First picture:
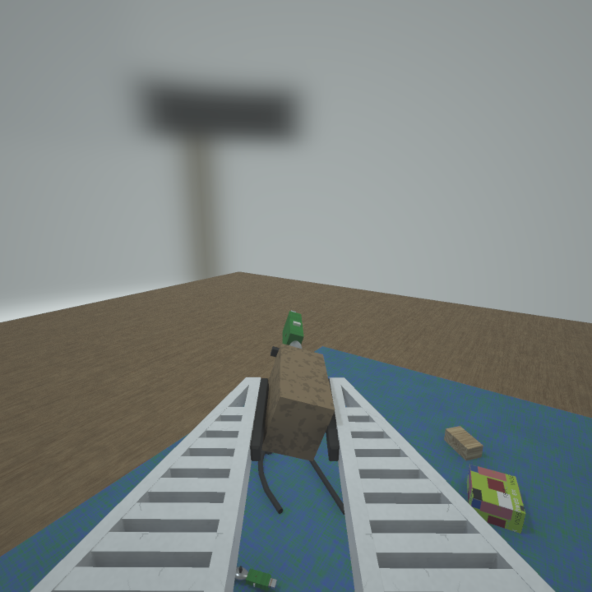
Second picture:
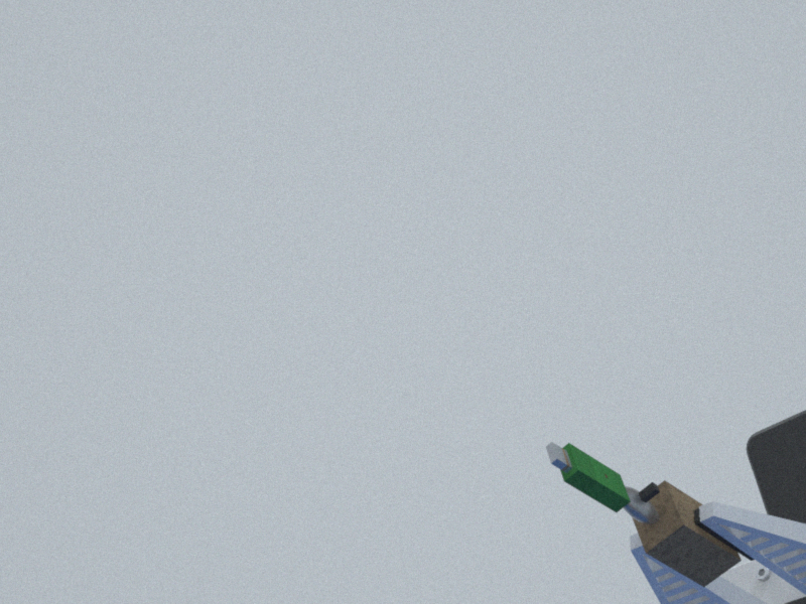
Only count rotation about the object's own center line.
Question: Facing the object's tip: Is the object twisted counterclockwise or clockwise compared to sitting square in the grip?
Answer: Counterclockwise
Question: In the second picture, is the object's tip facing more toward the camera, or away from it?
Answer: Toward
